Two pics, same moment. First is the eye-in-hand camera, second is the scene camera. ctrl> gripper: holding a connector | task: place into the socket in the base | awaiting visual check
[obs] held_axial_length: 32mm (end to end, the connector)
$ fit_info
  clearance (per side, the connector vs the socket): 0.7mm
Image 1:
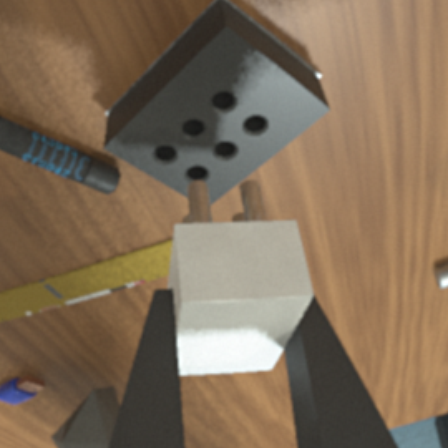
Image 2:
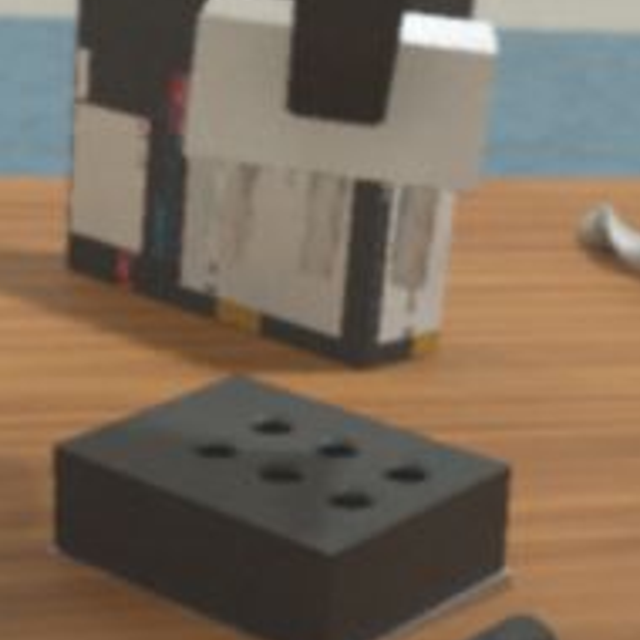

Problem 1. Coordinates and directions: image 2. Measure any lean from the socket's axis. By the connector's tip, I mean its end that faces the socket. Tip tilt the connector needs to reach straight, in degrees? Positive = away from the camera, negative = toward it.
+4°

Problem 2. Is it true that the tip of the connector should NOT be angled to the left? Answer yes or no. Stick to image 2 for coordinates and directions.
yes

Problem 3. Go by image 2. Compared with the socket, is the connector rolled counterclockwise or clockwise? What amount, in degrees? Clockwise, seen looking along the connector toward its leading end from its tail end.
counterclockwise, 37°
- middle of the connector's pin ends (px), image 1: (216, 218)
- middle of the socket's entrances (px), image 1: (209, 140)
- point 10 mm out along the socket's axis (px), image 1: (211, 165)
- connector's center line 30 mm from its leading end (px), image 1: (232, 332)
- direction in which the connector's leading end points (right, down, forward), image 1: [-0.02, -0.74, 0.68]
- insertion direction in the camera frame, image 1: [0.06, -0.67, 0.74]
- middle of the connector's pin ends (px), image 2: (318, 261)
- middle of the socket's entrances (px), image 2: (309, 459)
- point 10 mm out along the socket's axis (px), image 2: (312, 392)
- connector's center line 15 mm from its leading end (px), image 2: (333, 151)
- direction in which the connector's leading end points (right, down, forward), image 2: [-0.12, 0.94, 0.31]
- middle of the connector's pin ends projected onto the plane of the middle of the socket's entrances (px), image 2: (311, 459)
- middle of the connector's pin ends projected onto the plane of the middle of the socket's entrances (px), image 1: (210, 141)
